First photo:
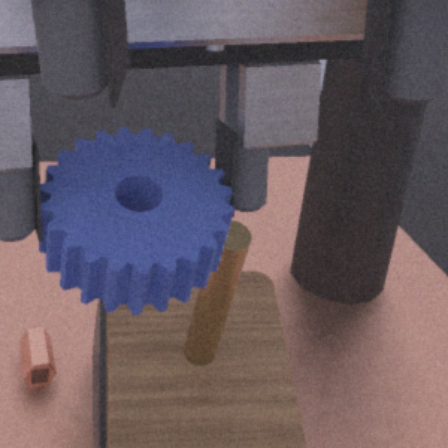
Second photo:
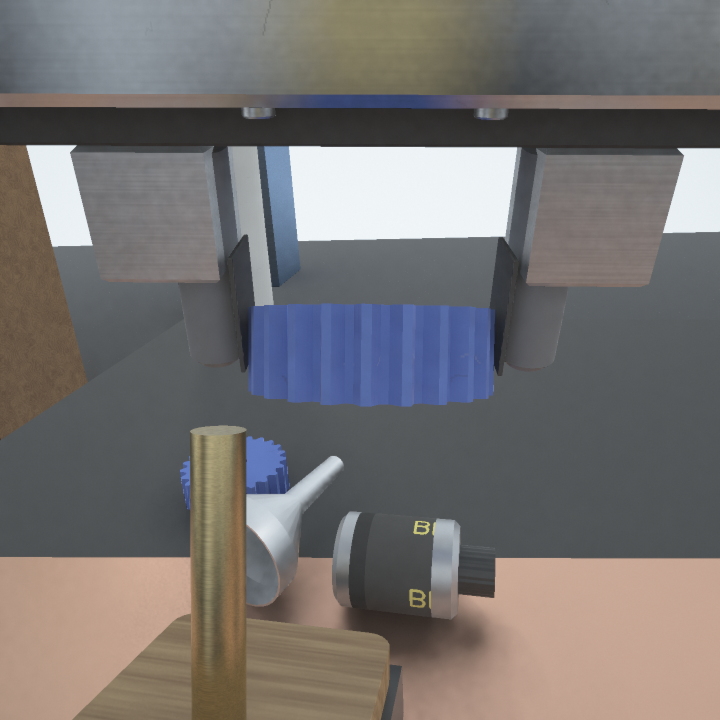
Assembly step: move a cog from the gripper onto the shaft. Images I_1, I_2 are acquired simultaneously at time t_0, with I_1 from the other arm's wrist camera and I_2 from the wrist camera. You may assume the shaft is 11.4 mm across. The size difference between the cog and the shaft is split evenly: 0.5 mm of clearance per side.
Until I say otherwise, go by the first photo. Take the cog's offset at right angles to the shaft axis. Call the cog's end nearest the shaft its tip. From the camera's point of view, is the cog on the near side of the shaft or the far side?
The near side.
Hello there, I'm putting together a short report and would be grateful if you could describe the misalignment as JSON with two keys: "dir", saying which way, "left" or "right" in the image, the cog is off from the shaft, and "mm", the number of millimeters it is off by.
{"dir": "left", "mm": 27.7}
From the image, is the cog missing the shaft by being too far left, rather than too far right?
Yes
